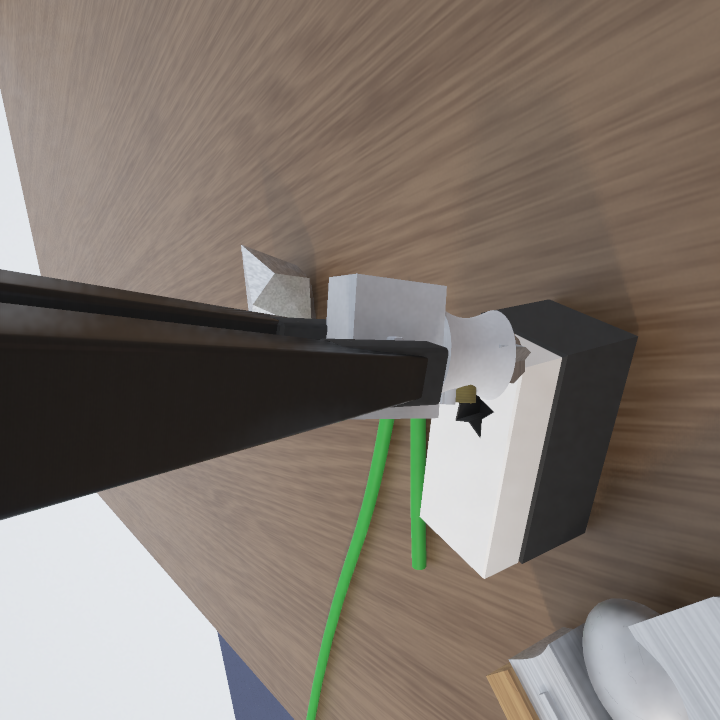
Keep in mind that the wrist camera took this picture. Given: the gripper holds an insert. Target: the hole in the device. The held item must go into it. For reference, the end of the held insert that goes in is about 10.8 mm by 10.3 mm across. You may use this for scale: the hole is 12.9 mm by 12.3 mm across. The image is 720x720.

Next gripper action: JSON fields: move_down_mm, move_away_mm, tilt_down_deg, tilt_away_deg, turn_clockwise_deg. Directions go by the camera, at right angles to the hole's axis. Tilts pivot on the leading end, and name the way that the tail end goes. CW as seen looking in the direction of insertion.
{"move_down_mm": 6.9, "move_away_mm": 23.6, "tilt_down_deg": 12, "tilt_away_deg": 5, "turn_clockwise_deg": 20}

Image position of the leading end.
(518,356)

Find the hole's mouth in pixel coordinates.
(471,406)

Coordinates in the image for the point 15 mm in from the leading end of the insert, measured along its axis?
(455,353)

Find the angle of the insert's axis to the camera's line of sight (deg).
43°

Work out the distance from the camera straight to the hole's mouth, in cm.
13.6 cm

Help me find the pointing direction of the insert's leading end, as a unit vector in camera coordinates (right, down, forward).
[0.84, 0.04, 0.54]

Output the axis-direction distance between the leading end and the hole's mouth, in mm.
5.3 mm

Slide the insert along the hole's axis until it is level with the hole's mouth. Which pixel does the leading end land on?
(538,351)

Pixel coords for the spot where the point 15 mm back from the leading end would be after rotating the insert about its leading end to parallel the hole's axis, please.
(454,373)
